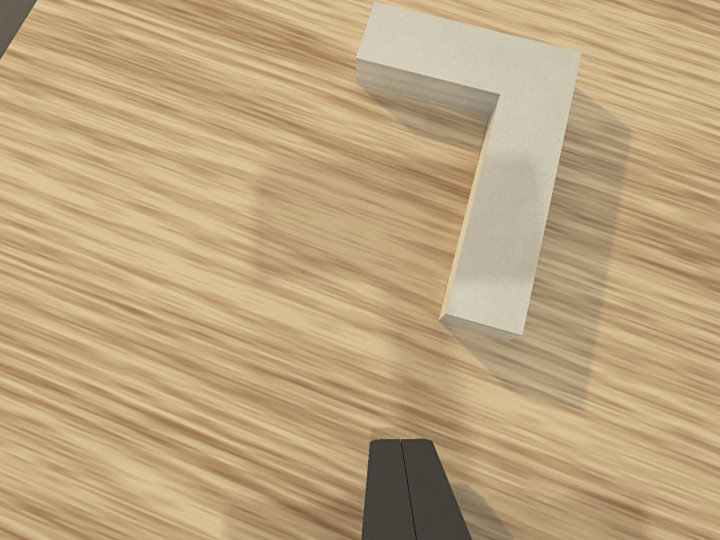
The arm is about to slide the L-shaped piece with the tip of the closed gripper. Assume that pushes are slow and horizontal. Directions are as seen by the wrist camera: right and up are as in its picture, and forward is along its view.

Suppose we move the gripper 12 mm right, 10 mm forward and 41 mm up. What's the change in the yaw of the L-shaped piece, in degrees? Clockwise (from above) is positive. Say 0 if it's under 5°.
0

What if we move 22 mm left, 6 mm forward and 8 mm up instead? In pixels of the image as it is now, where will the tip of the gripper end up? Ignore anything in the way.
[306, 403]
